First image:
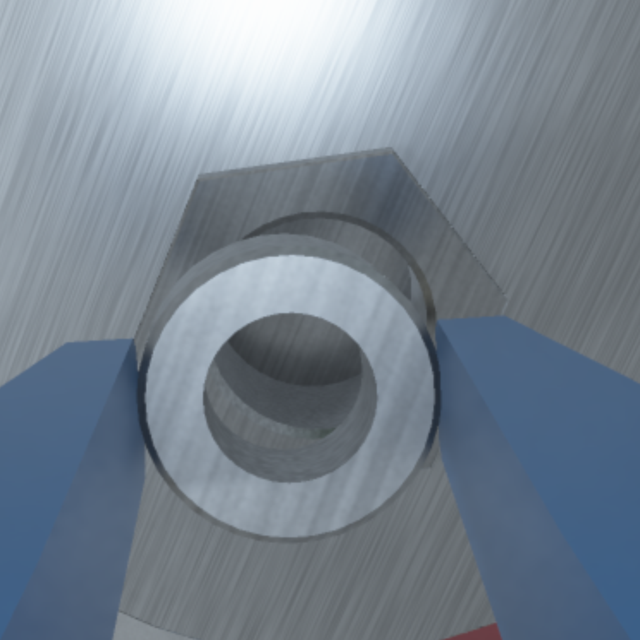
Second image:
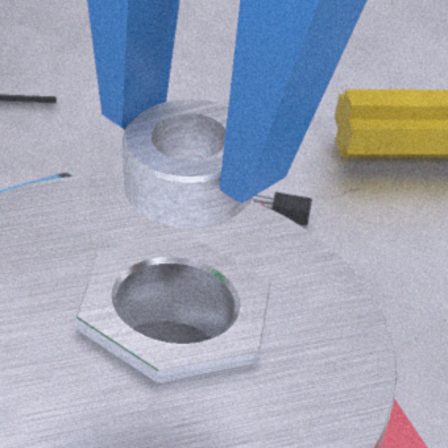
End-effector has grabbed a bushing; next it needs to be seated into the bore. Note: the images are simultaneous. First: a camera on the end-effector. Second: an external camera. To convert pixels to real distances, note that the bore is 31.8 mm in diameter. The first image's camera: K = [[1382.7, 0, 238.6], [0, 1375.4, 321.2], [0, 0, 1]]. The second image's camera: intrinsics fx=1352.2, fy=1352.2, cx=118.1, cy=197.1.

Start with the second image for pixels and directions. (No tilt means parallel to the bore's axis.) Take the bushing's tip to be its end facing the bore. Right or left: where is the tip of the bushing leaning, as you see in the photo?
right

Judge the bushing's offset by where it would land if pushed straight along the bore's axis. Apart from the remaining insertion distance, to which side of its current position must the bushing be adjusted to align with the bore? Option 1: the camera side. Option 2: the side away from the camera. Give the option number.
2

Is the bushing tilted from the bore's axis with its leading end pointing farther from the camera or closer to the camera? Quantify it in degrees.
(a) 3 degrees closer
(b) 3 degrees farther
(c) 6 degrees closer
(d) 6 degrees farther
b

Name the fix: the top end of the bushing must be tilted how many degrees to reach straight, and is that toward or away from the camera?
3 degrees away from the camera

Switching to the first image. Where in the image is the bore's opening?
[317, 327]

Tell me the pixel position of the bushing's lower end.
[283, 372]

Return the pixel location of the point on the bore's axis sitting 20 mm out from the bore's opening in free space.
[323, 367]

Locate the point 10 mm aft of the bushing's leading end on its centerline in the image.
[287, 389]

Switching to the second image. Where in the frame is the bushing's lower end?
[189, 184]

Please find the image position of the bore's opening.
[175, 298]

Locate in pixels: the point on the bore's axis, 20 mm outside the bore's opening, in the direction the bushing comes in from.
[183, 240]

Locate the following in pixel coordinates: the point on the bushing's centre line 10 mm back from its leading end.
[189, 151]

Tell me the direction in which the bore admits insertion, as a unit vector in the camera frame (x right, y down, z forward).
[-0.07, 0.79, 0.61]

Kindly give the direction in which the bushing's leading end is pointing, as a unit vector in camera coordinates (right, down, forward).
[0.03, 0.77, 0.64]

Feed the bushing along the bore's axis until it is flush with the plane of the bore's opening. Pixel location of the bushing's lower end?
[172, 320]

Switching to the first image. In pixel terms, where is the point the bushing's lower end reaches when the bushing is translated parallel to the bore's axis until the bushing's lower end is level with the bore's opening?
[278, 284]

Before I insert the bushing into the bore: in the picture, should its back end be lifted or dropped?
Dropped

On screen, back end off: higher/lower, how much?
Higher, 6°
